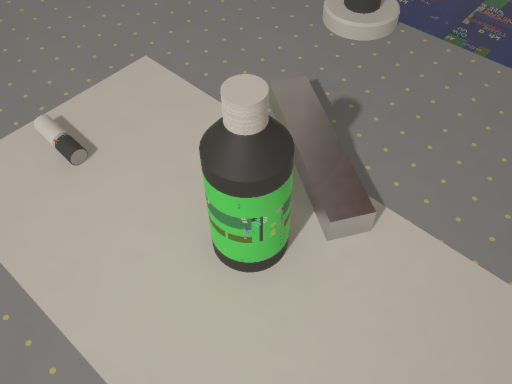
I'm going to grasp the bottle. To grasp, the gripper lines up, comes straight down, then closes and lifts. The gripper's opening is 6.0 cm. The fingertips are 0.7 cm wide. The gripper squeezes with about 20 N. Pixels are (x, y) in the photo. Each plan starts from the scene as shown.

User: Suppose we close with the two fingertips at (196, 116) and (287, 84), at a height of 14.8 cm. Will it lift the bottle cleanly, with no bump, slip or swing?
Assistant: Yes.

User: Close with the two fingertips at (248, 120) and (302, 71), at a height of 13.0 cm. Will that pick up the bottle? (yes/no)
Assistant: no

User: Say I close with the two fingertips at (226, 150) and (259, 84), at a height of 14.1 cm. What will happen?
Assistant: It's held firmly, and lifts cleanly.

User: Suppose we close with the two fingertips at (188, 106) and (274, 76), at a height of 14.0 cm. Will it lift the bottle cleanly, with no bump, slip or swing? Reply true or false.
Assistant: false

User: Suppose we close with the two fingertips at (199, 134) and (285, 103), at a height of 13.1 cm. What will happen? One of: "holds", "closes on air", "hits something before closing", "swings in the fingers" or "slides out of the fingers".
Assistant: holds

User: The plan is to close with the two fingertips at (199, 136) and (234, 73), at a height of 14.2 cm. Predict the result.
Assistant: It slips out as the fingers close.

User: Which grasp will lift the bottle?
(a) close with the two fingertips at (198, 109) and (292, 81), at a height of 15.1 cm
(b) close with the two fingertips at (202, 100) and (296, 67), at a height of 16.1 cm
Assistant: (a)

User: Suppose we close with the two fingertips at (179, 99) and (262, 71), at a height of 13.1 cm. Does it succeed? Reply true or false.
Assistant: false
